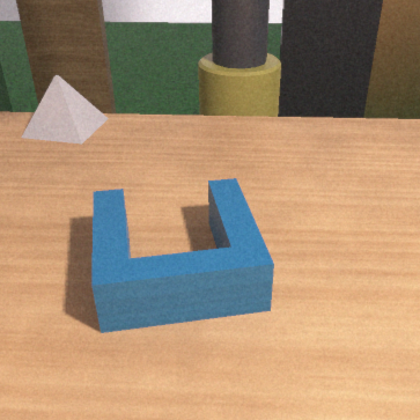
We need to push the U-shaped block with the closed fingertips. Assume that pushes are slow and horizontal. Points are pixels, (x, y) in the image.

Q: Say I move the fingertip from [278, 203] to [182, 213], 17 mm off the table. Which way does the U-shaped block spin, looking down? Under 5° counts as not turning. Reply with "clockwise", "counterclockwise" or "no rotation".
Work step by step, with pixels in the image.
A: In the image, it goes mostly left.
The center of mass is at [177, 255].
The push's line passes above the center of mass.
Pushing left, above the center of mass, turns it counterclockwise.
Answer: counterclockwise
